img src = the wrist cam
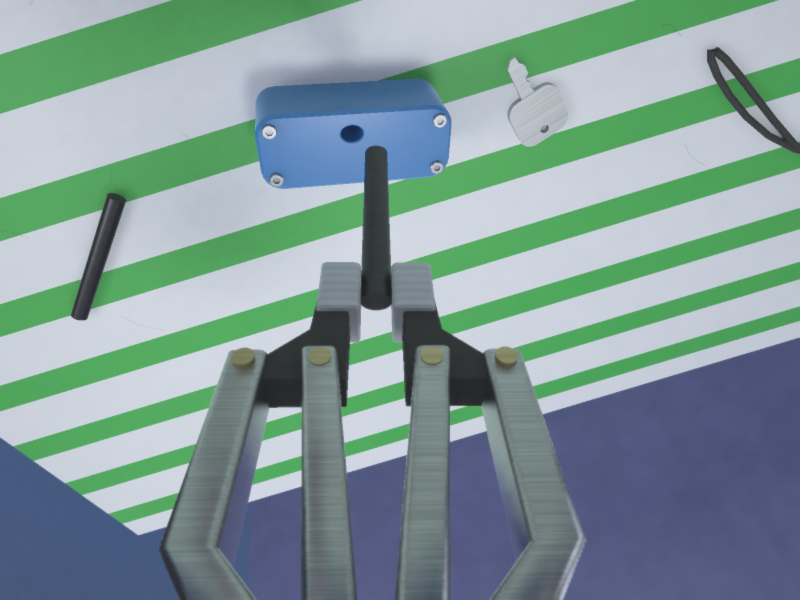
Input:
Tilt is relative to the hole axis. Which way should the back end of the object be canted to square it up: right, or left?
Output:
It should be canted right.
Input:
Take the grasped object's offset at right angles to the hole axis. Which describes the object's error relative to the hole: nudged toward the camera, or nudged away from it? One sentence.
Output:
It's nudged toward the camera.
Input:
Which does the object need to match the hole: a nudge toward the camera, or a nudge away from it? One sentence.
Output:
It needs a nudge away from the camera.
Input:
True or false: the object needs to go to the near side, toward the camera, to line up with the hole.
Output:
False
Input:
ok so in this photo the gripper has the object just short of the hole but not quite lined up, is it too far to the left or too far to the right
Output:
too far to the right
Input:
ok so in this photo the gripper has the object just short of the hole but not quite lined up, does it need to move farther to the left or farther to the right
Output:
farther to the left
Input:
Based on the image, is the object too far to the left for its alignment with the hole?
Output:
No
